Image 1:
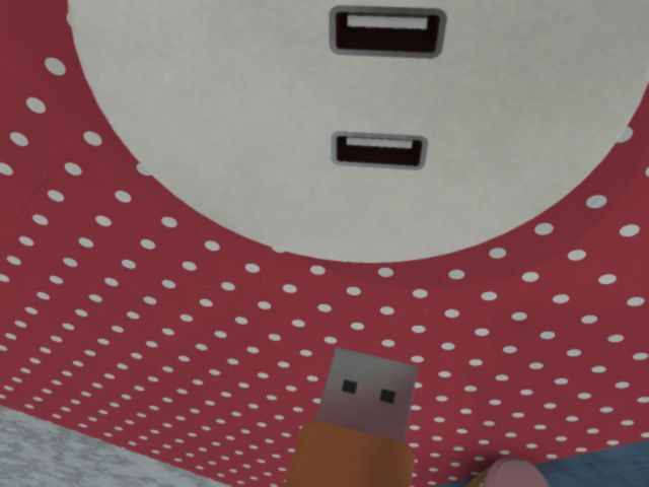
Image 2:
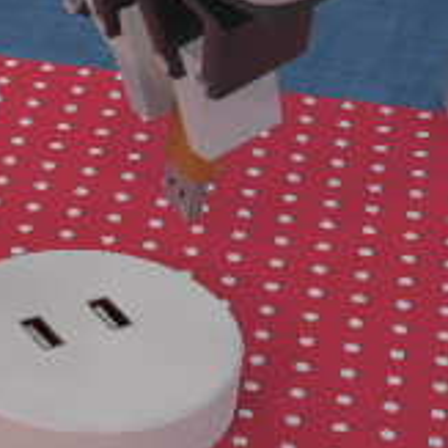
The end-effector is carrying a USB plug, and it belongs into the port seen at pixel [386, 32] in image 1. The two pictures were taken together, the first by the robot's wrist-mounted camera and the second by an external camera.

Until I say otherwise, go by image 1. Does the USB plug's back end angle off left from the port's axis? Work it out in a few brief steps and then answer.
Tip at [375, 362]
10 mm back along its center line: [360, 427]
If it were straight, that would be at [370, 429]
The difference has a component of 10.3 px left
At about 7.48 px/mm, that's 10.3 / 7.48 = 1.4 mm
Its back end leans asin(1.4 / 10) = 8° that way, so its tip points right
So: Yes

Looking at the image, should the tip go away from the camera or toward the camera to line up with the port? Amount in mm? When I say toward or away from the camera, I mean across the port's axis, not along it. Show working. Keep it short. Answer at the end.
Image 1: tip at [375, 362], port at [386, 32]
Image 2: tip at [181, 204], port at [41, 332]
Let g be the gap along the axis, d the offset away from image 1's camera, and s the offset to the right in image 1
s ≈ 1.8 mm
In image 1 it looks 45.1 mm out along the axis: 0.49 g + 0.87 d - 0.02 s = 45.1
In image 2 it looks 32.3 mm out along the axis: 0.82 g + 0.3 d + 0.49 s = 32.3
Solving: g = 24.4 mm, d = 38.2 mm
So: Toward, 38.2 mm

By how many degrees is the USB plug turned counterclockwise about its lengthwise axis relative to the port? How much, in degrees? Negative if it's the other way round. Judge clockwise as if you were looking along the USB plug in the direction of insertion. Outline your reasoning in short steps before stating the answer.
Across its tip, its midline runs from [335, 353] to [416, 372]
Matched to the port, that would run from [335, 353] to [416, 371]
So it's rolled about 2° clockwise
So: -2

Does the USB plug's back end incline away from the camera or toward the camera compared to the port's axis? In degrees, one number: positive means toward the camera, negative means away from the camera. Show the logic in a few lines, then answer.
If it were straight, the USB plug would be seen about 62° from end-on
It's seen about 62° from end-on
Its back end leans 62 - 62 = 0°
So: 0
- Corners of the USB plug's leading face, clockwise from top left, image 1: [335, 345], [418, 365], [414, 379], [335, 360]
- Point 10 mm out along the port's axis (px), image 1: [382, 79]
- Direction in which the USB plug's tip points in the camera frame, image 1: [0.26, -0.74, 0.62]
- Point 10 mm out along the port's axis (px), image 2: [44, 298]
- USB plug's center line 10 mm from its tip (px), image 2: [188, 171]
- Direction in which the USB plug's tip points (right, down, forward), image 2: [-0.08, 0.66, 0.75]
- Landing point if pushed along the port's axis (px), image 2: [171, 290]
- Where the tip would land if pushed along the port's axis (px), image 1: [383, 235]
